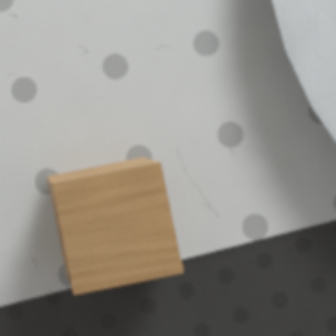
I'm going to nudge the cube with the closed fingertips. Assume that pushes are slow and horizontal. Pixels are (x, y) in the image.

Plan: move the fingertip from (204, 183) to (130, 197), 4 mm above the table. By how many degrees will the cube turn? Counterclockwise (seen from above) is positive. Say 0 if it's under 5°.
25
